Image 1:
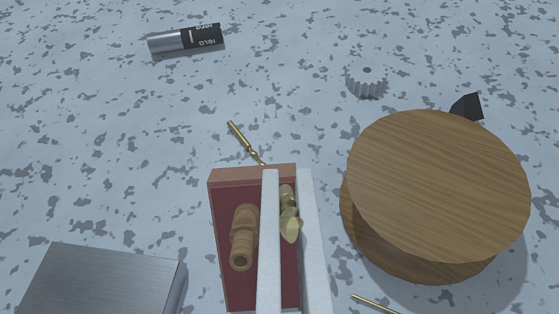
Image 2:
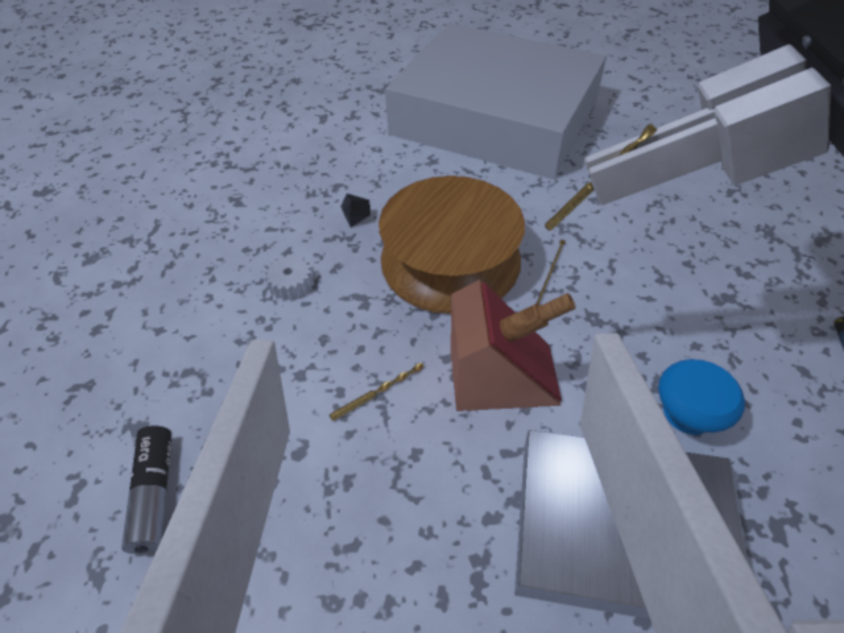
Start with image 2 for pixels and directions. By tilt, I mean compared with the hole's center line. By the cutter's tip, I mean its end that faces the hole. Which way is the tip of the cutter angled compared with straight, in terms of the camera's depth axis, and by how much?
Away from the camera, 14°
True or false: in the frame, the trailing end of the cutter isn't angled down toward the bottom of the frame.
True
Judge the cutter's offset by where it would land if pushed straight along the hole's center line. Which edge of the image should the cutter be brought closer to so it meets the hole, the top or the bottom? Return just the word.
bottom
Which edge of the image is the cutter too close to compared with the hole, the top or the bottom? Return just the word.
top
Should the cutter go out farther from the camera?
Yes
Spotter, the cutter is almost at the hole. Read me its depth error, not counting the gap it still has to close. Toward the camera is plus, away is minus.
+11.5 mm
